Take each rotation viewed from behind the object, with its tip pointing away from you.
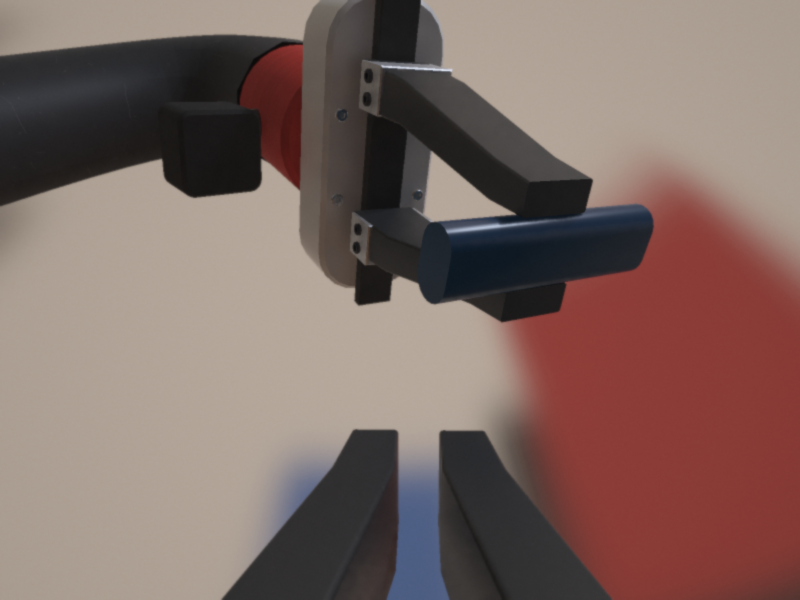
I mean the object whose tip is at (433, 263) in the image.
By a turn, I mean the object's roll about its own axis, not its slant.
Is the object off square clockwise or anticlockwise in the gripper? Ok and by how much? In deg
anticlockwise, 3°
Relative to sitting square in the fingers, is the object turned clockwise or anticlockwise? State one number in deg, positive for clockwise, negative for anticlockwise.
-3
